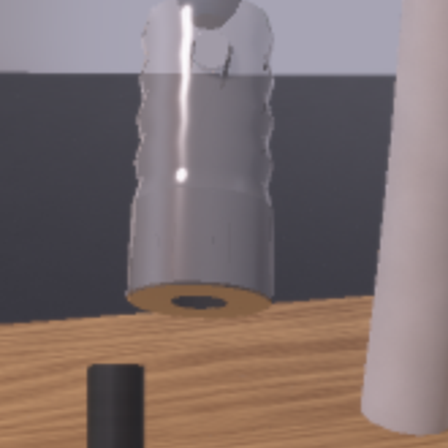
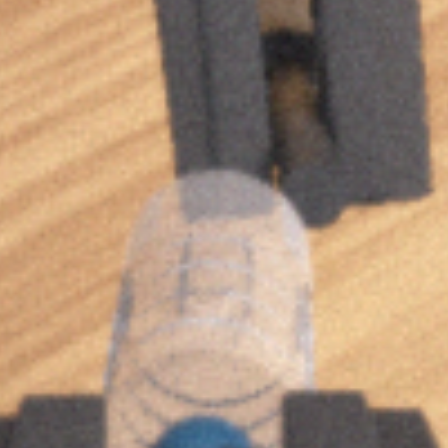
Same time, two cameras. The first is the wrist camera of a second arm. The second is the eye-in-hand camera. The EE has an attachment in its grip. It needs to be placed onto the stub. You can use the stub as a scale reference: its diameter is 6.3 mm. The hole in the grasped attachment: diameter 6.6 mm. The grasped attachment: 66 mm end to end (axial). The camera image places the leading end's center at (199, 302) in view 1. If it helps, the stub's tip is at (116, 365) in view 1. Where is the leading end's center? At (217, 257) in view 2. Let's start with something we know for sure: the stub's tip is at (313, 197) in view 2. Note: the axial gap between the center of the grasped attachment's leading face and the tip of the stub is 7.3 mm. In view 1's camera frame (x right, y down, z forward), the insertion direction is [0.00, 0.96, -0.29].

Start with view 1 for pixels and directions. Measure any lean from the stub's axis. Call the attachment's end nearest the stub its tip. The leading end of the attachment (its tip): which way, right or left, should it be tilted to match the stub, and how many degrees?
Right, 2.7°
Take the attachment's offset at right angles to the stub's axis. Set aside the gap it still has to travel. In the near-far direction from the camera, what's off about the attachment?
It's too far from the camera.
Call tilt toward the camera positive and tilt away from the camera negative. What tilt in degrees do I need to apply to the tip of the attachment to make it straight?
-6.5°
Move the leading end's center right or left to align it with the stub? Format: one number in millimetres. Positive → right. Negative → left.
-9.4
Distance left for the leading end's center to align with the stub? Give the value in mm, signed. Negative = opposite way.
9.4
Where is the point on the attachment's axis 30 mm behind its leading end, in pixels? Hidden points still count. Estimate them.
(206, 64)
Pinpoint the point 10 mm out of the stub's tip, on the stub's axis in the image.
(116, 275)
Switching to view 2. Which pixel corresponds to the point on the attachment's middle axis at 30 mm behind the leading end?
(207, 410)
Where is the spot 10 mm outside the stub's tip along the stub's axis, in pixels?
(320, 224)
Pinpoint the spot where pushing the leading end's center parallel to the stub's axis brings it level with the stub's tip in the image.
(216, 236)
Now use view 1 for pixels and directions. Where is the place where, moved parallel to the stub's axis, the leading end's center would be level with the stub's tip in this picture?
(199, 367)
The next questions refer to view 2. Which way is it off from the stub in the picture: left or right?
Left
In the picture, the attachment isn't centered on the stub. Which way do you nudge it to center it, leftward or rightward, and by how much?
Rightward, 9.2 mm
